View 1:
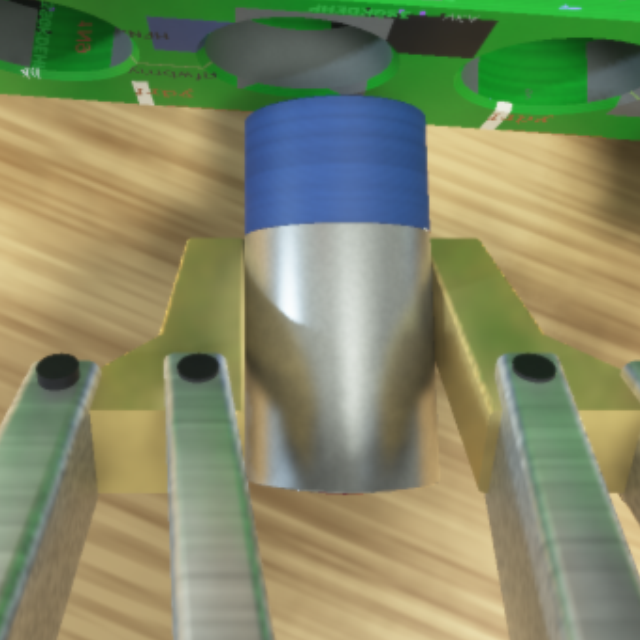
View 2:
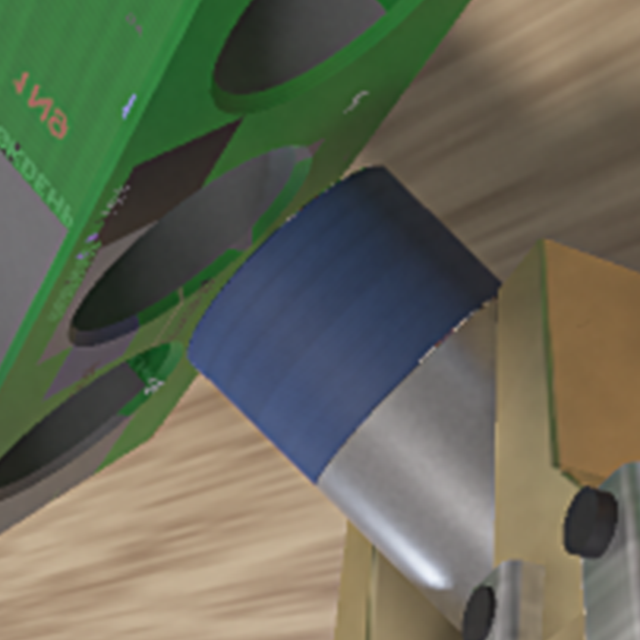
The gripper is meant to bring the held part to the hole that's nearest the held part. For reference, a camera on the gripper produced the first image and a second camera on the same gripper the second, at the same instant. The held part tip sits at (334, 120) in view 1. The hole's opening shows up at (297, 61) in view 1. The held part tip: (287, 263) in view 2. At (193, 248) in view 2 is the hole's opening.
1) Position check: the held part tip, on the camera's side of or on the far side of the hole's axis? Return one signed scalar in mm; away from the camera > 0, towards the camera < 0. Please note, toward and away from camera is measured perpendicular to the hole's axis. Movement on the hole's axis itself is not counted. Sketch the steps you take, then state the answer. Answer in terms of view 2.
View 2: tip at (287, 263), hole at (193, 248)
View 1: tip at (334, 120), hole at (297, 61)
Let g be the gap along the axis, d the offset away from view 2's camera, and s the offset to the right in view 2
s ≈ 5.9 mm
In view 2 it looks 6.5 mm out along the axis: 0.97 g + 0.25 d - 0.01 s = 6.5
In view 1 it looks 5.9 mm across the axis (right is positive): -0.8 d + 0.6 s = 5.9
Solving: g = 7.5 mm, d = -3.0 mm
=> -3.0

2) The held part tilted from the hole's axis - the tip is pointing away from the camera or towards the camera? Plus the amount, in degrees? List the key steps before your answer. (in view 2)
If it were straight, the held part would be seen about 78° from end-on
It's seen about 77° from end-on
Its rear end leans 78 - 77 = 1° towards the camera, so its tip points away from the camera
=> 1° away
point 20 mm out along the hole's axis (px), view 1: (288, 196)
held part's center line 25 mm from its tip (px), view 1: (337, 293)
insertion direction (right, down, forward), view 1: [0.08, -0.97, 0.22]
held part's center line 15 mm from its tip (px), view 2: (400, 375)
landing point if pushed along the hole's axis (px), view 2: (236, 203)
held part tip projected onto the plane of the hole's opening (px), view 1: (336, 72)
